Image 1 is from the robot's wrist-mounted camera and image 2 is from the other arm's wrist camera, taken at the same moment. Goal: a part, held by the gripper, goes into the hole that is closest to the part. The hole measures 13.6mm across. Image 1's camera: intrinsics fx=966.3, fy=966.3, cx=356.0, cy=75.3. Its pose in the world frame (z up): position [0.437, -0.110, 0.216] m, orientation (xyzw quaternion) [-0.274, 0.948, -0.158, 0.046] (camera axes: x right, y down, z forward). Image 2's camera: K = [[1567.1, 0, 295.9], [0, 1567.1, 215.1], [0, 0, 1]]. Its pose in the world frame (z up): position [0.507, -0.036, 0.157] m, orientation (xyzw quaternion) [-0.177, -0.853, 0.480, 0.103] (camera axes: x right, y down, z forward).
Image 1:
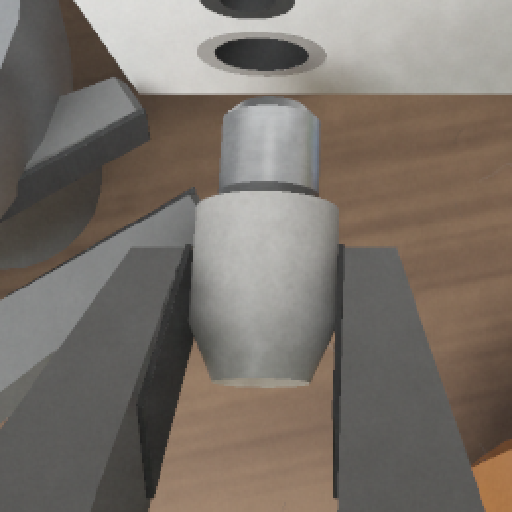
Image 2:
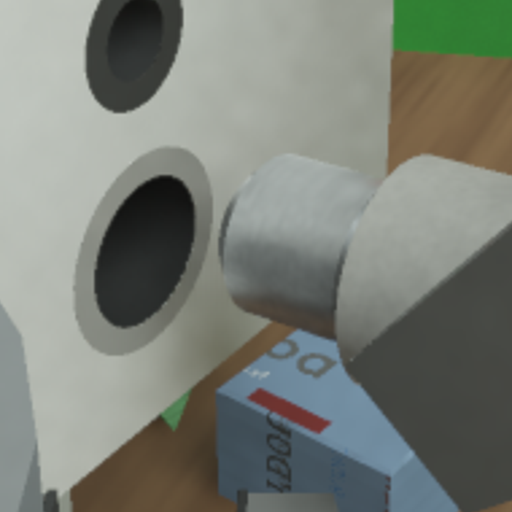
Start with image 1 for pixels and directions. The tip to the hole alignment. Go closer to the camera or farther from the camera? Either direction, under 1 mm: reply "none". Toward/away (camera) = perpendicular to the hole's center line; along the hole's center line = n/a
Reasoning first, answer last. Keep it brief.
Image 1: tip at [272, 109], hole at [261, 55]
Image 2: tip at [252, 228], hole at [146, 251]
Let g be the gap along the axis, d the offset away from image 1's camera, and s the offset to the right in image 1
s ≈ 1.7 mm
In image 1 it looks 7.3 mm out along the axis: 0.94 g + 0.34 d = 7.3
In image 2 it looks -4.9 mm across the axis (down is positive): 0.83 d - 0.56 s = -4.9
Solving: g = 9.5 mm, d = -4.8 mm
Answer: Farther

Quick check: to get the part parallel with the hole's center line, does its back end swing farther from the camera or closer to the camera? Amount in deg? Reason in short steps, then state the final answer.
If it were straight, the part would be seen about 73° from end-on
It's seen about 69° from end-on
Its back end leans 73 - 69 = 4° closer to the camera, so its tip points farther from the camera
Answer: 4° farther
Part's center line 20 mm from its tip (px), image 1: [266, 256]
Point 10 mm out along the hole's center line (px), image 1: [259, 122]
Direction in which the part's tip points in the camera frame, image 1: [0.00, -0.92, 0.39]
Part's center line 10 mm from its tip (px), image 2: [357, 259]
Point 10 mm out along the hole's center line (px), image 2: [243, 289]
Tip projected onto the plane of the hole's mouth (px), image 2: [160, 194]
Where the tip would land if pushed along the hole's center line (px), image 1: [274, 43]
